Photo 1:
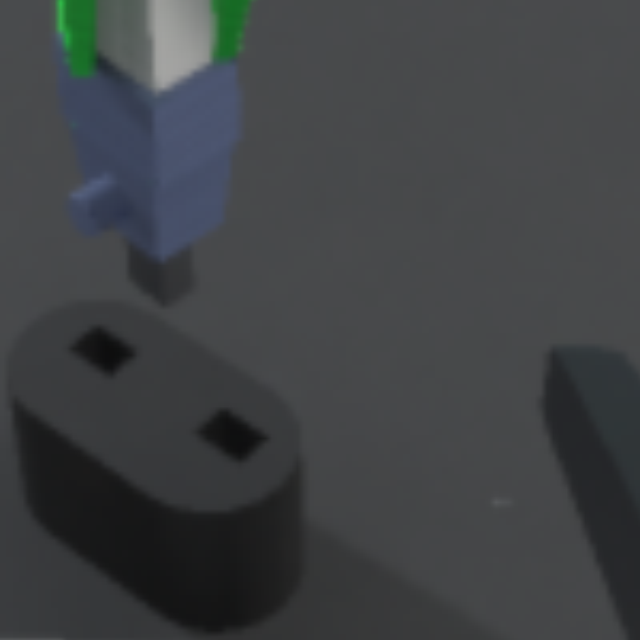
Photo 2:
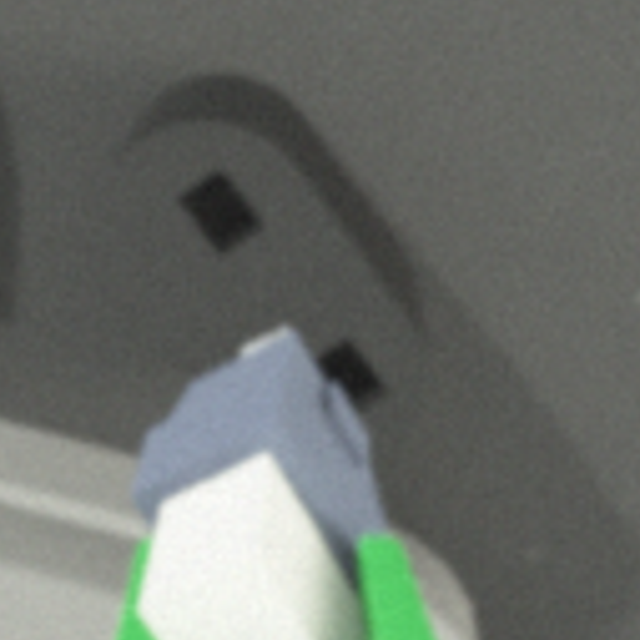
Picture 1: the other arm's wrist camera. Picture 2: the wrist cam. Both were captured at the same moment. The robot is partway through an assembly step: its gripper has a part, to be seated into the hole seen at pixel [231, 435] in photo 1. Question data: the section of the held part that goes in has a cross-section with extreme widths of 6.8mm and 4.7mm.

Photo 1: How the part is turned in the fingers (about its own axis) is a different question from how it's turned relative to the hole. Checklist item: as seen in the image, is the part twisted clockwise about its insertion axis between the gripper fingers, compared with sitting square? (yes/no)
No

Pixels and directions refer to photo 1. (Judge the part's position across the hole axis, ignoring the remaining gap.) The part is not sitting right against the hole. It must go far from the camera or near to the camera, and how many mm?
Near to the camera, by 7.9 mm.

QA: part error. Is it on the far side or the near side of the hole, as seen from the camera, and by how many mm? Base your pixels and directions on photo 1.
Far side, 7.9 mm

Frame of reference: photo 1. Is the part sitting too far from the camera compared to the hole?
Yes

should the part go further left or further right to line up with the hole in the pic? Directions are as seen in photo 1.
further right

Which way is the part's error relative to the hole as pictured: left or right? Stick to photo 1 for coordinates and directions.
Left
